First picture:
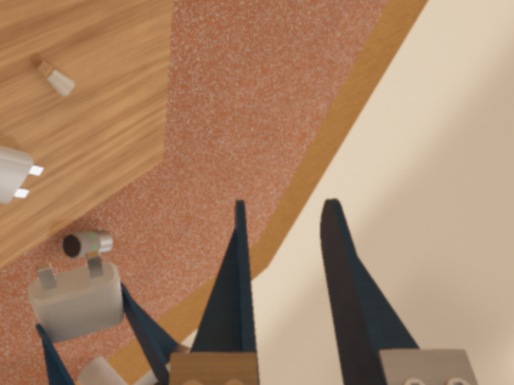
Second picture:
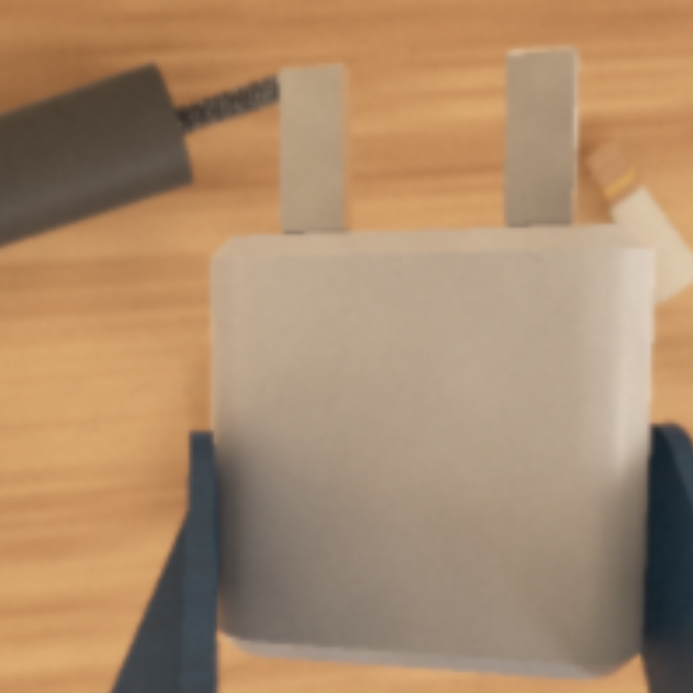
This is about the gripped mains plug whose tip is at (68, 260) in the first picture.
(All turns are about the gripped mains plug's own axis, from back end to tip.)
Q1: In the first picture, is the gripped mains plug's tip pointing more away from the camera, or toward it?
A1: Toward
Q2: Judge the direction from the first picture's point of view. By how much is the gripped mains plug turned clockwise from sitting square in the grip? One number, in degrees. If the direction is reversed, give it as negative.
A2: 18
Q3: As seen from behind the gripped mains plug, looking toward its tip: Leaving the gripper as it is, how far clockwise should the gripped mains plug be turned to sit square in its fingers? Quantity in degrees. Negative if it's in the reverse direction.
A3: 18
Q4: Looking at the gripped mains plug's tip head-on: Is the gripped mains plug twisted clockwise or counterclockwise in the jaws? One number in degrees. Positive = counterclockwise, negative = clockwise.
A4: -18
